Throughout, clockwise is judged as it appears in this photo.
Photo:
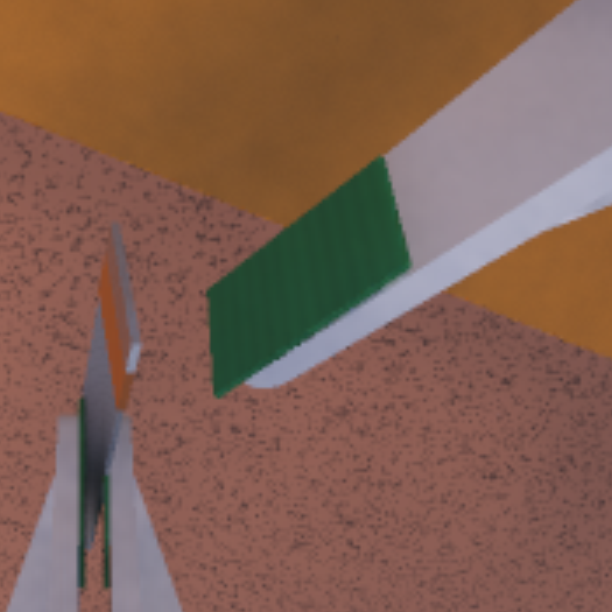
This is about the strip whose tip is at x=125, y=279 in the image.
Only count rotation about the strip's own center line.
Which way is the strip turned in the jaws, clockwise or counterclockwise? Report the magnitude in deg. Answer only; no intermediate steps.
Counterclockwise, 6.7°
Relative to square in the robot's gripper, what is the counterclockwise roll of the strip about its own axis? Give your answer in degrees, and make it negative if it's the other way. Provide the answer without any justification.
6.7
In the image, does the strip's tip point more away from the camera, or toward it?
Toward
